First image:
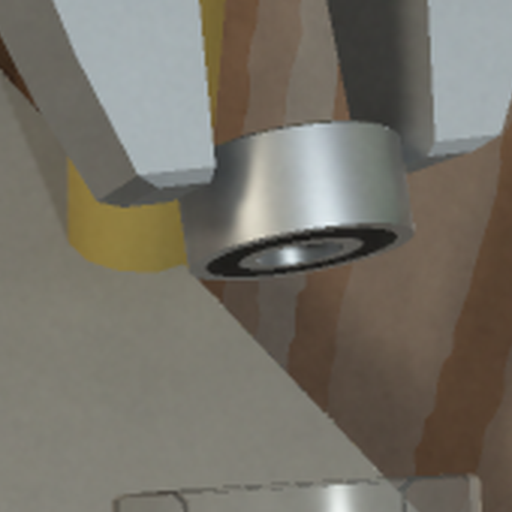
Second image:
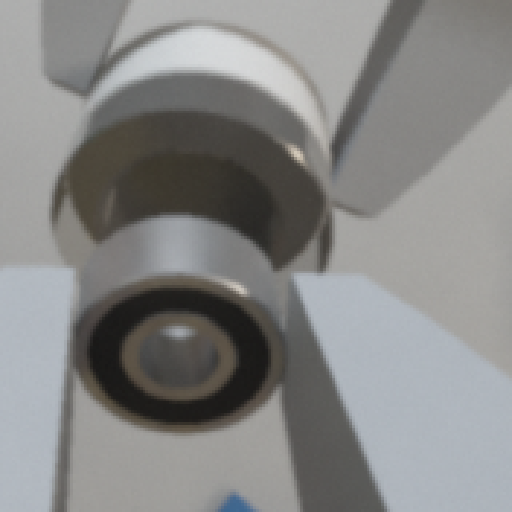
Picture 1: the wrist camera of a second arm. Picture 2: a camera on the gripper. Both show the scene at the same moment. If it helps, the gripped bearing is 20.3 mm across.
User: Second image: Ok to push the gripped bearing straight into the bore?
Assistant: Not yet. Tilt the gripped bearing's rear end 5° left, pivoting on its leading end. Shift the gripped bearing 6.4 mm farther from the camera. Then push it straight in.
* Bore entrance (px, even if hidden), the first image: (292, 485)
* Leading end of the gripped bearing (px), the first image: (300, 254)
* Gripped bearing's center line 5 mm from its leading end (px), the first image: (292, 199)
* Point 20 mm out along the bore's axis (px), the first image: (278, 276)
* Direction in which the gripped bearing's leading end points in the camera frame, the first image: [0.15, 0.99, -0.03]
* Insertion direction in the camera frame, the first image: [0.06, 1.00, -0.05]
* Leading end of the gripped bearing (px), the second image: (178, 298)
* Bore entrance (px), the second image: (188, 230)
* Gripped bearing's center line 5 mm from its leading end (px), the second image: (178, 331)
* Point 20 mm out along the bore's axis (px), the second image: (172, 342)
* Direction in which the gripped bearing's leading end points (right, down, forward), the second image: [0.09, -0.46, 0.88]
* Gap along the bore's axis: 20.6 mm
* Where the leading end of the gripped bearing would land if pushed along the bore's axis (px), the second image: (194, 186)
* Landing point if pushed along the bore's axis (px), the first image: (315, 483)

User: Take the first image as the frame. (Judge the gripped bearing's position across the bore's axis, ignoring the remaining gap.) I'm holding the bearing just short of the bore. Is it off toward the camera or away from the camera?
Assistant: It's off toward the camera.

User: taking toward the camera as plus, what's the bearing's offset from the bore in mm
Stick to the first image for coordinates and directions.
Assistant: +6.1 mm

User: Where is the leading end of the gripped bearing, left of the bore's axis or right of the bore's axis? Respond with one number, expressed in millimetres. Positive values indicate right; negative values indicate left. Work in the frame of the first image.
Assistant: +2.1

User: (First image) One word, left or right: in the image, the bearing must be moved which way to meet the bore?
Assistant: left
